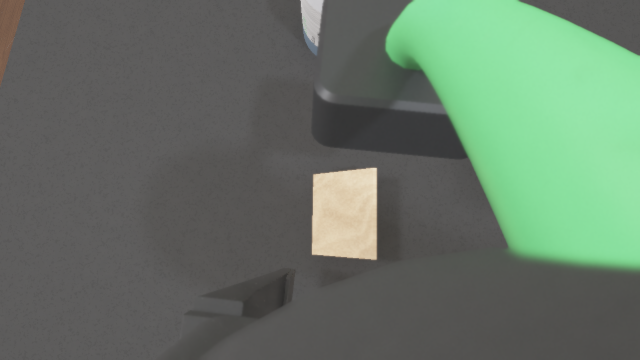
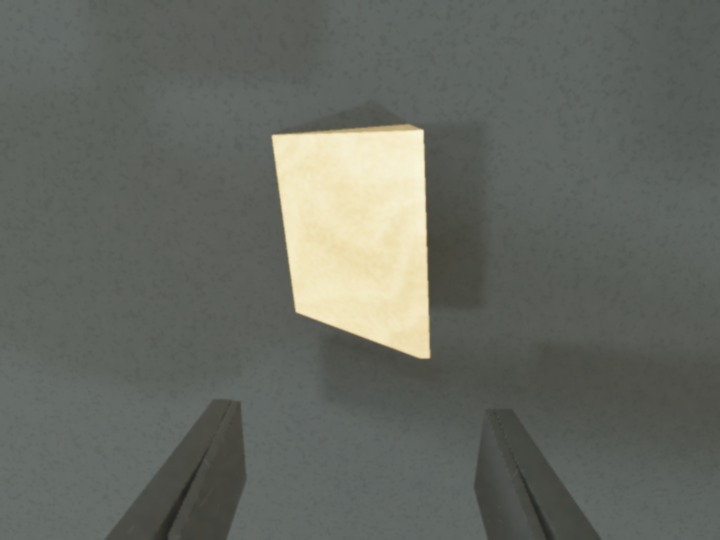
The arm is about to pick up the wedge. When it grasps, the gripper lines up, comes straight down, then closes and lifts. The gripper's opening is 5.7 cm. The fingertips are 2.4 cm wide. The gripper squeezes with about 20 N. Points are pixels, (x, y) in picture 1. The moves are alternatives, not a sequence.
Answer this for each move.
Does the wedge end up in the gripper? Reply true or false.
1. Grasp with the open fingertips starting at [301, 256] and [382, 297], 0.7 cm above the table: false
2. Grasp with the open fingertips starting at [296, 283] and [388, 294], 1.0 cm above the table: false
